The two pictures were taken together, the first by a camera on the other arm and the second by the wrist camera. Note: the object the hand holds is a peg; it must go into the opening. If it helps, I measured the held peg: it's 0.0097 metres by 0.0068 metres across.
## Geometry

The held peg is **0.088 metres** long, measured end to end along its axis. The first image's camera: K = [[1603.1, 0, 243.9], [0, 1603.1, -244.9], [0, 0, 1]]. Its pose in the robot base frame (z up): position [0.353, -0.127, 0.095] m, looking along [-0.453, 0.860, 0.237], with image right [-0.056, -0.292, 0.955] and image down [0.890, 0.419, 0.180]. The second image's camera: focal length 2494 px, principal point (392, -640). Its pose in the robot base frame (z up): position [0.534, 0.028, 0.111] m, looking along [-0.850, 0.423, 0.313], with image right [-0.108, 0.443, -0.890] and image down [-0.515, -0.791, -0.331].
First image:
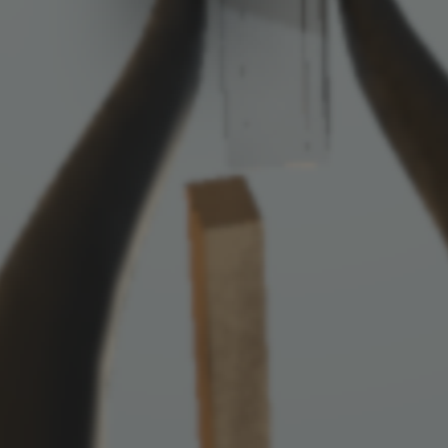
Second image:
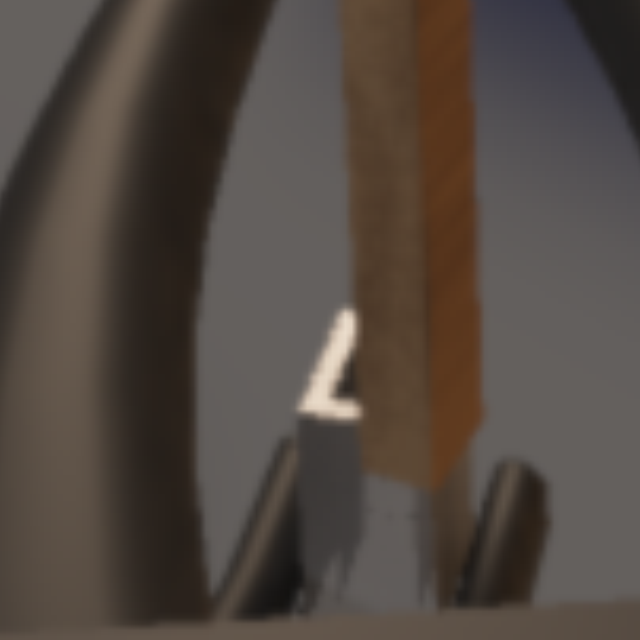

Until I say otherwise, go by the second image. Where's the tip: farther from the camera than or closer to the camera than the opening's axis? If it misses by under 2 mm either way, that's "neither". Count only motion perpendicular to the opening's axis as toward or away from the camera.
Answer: Closer

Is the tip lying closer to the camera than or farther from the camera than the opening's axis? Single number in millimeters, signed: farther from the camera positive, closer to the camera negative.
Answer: -12

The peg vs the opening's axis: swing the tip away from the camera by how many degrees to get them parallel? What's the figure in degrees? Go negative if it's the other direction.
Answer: 0
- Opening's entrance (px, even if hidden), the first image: (276, 135)
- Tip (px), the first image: (223, 201)
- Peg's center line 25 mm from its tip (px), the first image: (231, 392)
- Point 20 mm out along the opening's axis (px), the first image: (280, 283)
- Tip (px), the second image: (423, 445)
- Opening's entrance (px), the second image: (383, 368)
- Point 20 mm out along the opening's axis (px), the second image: (374, 161)
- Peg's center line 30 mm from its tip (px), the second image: (410, 115)
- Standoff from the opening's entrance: 2 mm
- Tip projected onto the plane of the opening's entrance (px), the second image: (423, 461)
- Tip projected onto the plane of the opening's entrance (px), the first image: (223, 189)

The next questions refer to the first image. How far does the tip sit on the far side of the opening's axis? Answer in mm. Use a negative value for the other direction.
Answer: -11

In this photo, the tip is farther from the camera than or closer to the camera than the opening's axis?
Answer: Closer
